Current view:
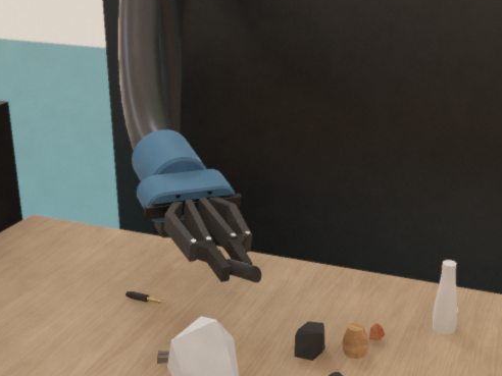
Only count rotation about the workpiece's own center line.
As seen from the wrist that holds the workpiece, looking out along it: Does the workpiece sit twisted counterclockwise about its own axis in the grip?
no

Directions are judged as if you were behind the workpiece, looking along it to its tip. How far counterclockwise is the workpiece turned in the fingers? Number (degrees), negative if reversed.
-17
